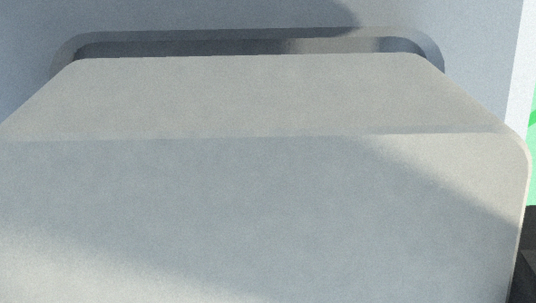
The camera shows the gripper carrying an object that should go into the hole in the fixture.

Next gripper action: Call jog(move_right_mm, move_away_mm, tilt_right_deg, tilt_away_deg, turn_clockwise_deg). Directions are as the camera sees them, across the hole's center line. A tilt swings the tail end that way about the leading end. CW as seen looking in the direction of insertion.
jog(0.1, 0.1, 0, 0, 0)
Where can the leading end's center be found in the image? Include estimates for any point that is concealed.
x=247, y=169
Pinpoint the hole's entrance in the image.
x=248, y=157
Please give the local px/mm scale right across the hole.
5.9
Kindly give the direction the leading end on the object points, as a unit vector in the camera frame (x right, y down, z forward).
[-0.01, -0.40, 0.92]
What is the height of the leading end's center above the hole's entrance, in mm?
5
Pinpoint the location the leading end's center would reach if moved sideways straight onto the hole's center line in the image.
x=248, y=170
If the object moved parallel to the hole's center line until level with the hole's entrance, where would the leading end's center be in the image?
x=247, y=157
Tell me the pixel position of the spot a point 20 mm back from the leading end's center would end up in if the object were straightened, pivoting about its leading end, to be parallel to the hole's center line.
x=248, y=227
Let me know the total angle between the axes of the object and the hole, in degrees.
0
